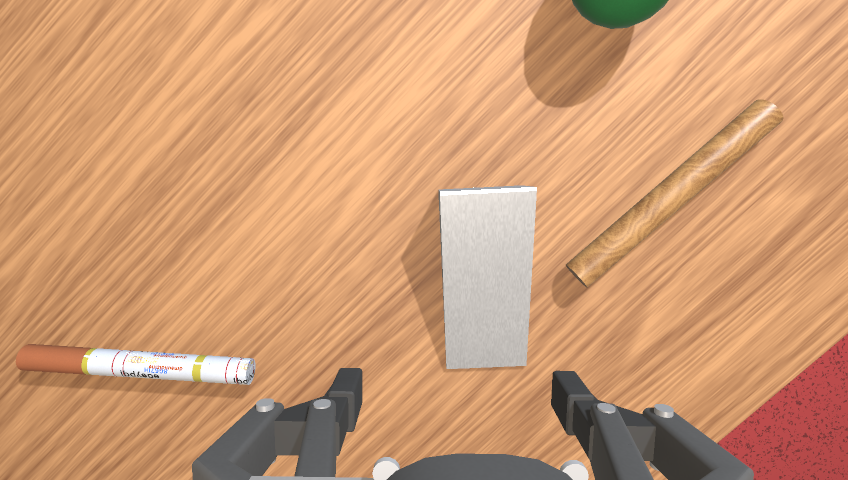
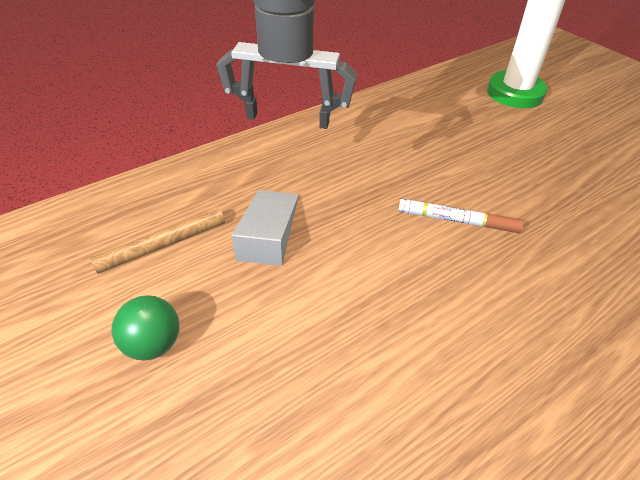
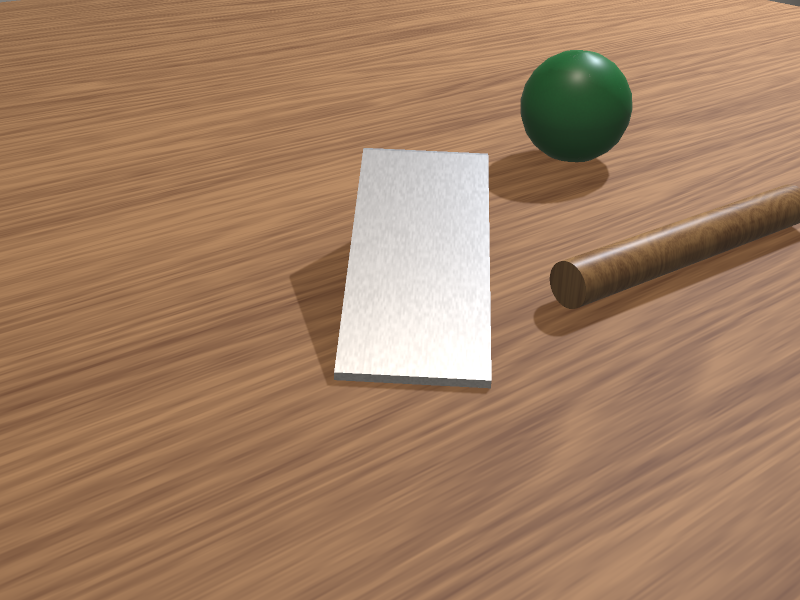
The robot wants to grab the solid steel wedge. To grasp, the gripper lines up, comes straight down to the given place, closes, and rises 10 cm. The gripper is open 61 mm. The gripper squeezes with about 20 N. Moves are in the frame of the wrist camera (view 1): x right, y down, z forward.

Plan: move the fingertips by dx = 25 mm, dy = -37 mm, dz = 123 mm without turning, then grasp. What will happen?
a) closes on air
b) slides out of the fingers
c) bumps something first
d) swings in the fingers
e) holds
e

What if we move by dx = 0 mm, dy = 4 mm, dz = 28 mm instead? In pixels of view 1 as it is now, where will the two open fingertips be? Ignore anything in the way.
(372, 374) and (531, 376)

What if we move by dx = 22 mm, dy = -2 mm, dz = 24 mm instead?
(430, 361) and (593, 363)

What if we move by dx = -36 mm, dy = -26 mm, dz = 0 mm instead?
(251, 305) and (439, 307)

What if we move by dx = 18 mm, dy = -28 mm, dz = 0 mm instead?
(418, 300) and (607, 303)
